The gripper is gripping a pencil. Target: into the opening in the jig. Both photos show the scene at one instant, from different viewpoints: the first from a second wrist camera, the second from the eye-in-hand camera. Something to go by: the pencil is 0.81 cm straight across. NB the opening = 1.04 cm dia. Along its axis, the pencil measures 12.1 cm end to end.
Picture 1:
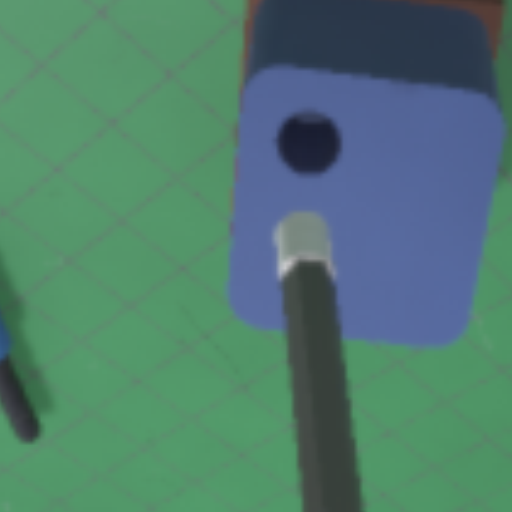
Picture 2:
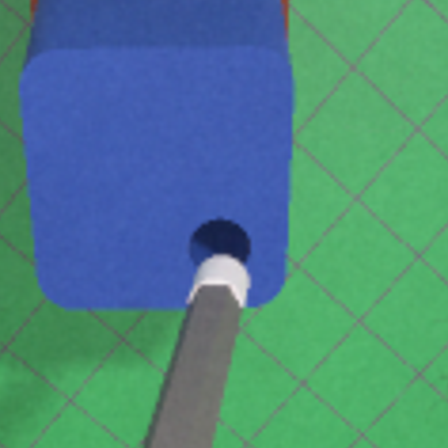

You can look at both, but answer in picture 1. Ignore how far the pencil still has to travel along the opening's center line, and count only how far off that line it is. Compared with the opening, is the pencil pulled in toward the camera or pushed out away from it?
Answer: Pushed out
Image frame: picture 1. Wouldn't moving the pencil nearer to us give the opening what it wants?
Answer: Yes
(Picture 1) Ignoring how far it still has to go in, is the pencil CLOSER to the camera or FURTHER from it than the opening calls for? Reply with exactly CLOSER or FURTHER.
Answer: FURTHER
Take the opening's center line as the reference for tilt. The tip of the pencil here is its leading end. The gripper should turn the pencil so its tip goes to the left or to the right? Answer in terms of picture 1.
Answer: So the tip goes to the right.
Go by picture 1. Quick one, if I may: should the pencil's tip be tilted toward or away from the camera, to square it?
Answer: Away
